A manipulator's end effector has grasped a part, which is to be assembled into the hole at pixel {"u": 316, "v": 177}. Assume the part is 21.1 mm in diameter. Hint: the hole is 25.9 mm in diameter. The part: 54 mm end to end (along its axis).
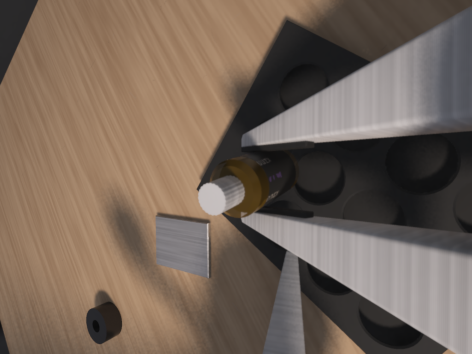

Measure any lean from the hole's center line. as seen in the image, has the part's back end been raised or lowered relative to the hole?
it's been lowered.
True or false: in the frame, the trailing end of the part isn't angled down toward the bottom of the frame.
False
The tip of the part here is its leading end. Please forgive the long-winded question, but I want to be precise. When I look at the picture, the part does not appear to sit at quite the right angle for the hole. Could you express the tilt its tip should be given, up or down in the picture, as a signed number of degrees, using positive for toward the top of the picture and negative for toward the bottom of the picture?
-8.6°
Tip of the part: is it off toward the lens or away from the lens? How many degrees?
Away from the lens, 2.3°
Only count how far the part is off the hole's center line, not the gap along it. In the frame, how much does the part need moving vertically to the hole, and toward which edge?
5.9 mm, toward the bottom edge
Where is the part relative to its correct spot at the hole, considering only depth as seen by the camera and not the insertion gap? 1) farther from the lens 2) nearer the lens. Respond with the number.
1
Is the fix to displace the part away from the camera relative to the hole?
No
